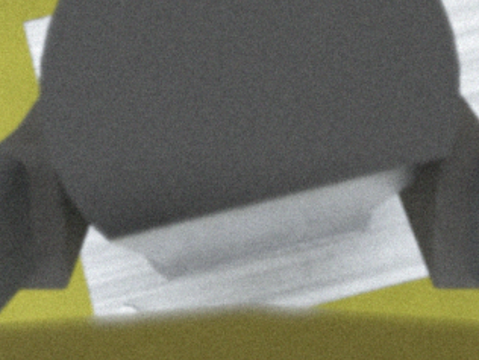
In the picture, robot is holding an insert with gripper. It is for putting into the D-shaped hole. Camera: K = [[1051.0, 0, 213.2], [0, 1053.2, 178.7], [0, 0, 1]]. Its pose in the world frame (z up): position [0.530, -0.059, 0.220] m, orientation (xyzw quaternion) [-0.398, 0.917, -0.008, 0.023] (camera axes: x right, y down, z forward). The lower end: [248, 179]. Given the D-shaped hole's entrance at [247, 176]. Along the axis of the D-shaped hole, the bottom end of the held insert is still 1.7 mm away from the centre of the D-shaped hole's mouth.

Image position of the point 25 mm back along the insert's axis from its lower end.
[248, 160]

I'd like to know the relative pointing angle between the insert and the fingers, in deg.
26

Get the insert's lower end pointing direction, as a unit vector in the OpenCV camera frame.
[0.03, 0.11, 0.99]

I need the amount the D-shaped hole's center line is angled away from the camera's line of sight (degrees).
2

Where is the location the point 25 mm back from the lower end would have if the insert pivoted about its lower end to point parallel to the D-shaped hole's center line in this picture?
[248, 174]

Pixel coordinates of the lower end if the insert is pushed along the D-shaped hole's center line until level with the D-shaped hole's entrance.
[248, 180]

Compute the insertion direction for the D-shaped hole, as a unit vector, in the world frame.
[0.00, 0.00, -1.00]

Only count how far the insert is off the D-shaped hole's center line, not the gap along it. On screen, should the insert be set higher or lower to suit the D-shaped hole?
higher

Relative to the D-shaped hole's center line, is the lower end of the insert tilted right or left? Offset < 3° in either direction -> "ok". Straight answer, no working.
ok

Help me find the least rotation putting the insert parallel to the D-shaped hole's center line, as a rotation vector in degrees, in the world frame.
[-3, -3, 0]

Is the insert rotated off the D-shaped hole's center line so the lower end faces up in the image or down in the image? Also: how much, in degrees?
5° down

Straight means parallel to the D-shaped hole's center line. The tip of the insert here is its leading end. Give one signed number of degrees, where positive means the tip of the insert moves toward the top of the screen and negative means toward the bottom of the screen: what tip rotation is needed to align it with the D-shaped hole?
5

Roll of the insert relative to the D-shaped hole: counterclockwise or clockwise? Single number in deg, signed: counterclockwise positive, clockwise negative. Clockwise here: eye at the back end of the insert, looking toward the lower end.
0

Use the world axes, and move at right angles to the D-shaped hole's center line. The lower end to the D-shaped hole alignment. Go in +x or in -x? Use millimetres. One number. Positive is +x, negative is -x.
0.7
